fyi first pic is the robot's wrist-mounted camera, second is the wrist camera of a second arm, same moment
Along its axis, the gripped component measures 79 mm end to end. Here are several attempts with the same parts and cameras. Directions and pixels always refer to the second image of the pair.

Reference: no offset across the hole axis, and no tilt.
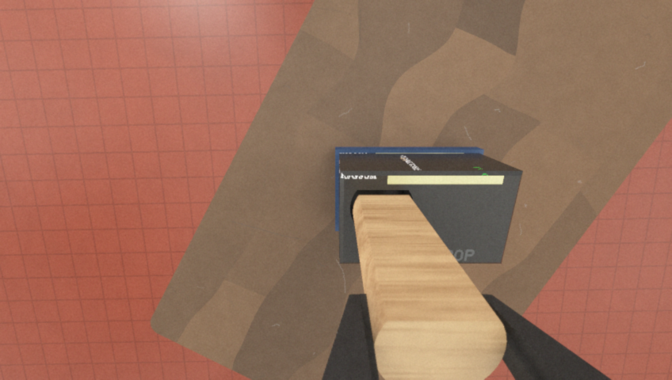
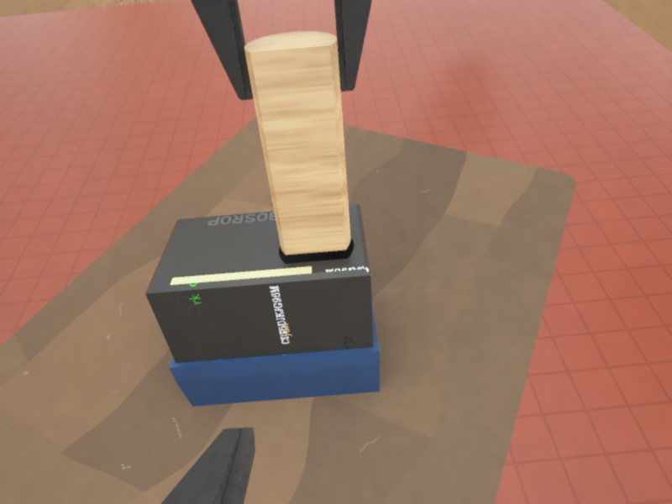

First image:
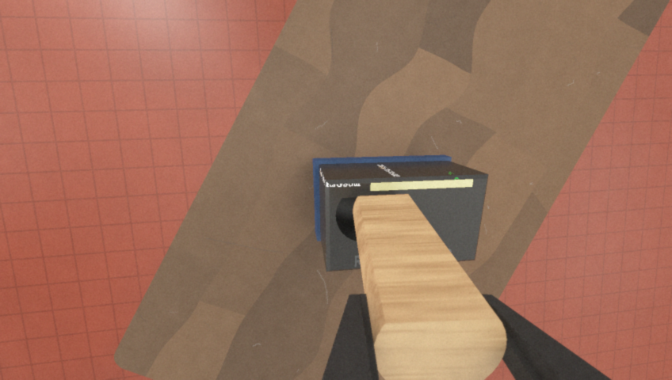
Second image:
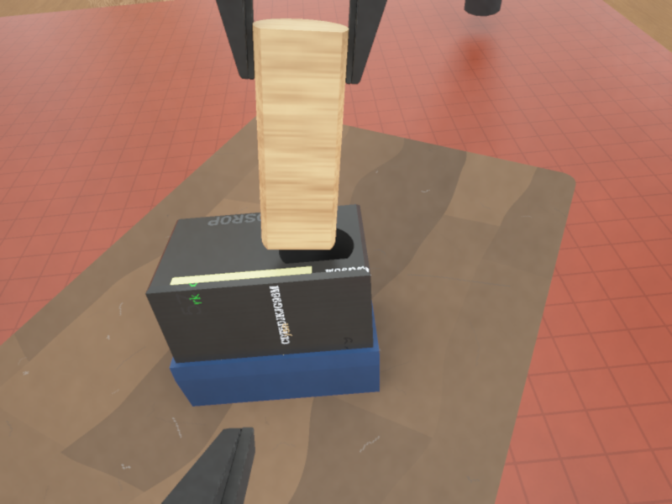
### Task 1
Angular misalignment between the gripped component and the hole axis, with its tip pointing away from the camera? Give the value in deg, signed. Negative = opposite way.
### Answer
-2

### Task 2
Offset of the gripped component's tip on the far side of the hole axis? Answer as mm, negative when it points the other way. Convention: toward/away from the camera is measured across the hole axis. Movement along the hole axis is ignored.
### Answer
-4.4

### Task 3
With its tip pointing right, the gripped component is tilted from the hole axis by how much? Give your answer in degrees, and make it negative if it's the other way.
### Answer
-8

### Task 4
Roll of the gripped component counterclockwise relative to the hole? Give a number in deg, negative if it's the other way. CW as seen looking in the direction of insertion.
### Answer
3
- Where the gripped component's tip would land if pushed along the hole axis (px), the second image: [301, 255]
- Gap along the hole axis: 9.2 mm

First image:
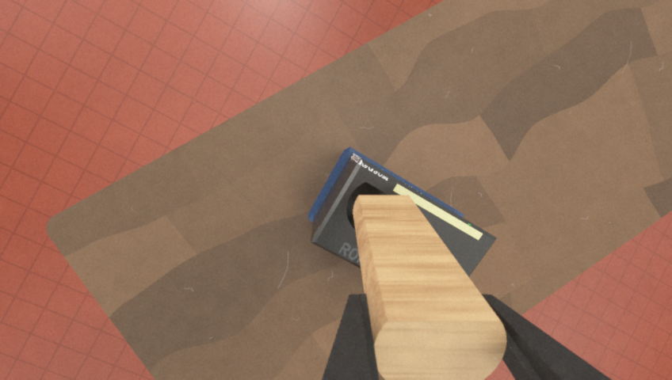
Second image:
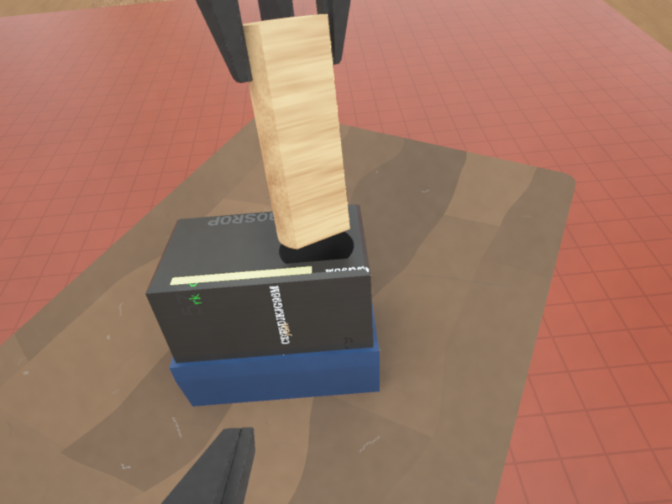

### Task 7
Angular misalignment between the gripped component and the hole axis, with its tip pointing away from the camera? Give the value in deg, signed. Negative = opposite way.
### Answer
-8

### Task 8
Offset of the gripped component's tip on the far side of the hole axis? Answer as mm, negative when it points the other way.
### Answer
-2.1

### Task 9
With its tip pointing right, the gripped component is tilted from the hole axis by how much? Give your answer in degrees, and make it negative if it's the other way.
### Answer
1

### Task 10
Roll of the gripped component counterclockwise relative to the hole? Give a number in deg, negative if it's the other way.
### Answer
30
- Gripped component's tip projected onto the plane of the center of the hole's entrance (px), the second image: [316, 250]
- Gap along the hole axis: 9.7 mm

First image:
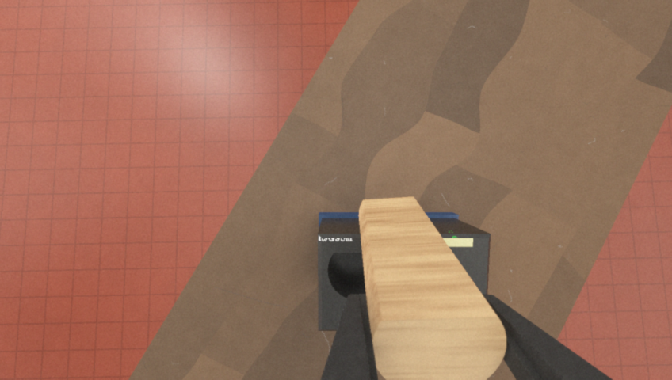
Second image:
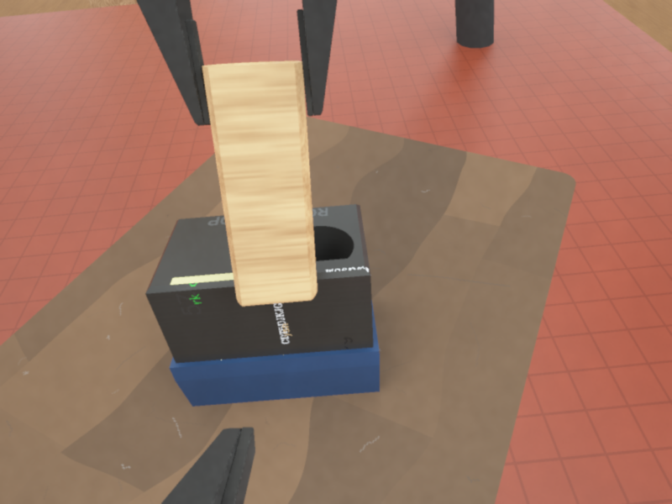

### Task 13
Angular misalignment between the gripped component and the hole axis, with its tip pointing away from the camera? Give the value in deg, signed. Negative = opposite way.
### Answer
-12

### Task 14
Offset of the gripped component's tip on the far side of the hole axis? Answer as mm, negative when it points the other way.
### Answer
-28.8

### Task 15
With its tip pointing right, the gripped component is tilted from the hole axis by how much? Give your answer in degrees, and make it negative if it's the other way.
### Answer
-4

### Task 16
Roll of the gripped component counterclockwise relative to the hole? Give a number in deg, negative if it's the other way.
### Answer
5
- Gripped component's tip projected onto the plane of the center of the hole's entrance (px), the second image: [278, 298]
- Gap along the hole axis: 3.5 mm

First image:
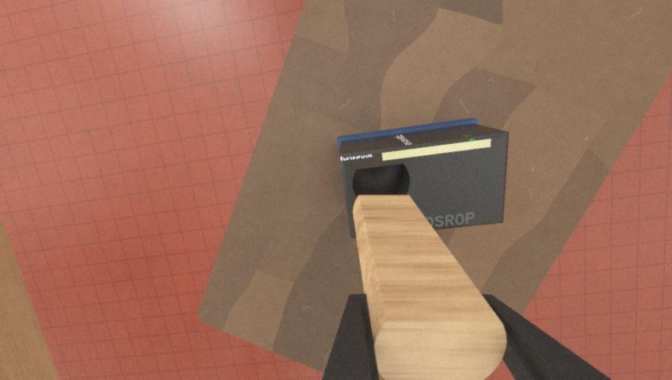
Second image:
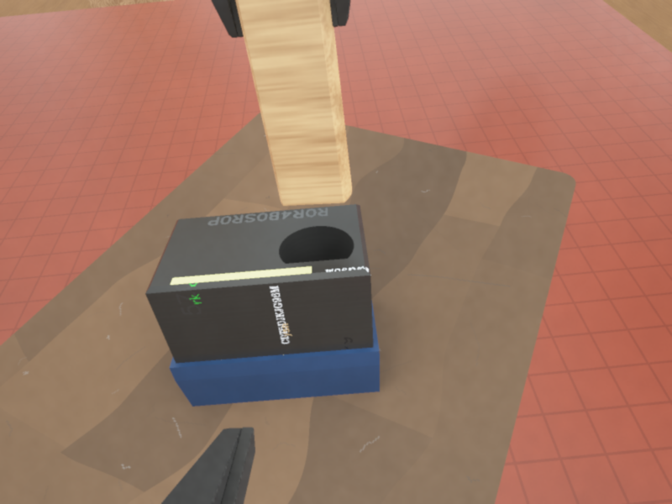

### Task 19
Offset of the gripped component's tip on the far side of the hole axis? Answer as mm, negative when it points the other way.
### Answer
7.0

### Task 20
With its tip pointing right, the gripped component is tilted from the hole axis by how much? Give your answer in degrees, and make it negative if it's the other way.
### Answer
3

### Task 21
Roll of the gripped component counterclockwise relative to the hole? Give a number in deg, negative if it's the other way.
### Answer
-8
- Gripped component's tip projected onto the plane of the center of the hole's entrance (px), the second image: [321, 237]
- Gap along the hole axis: 22.5 mm
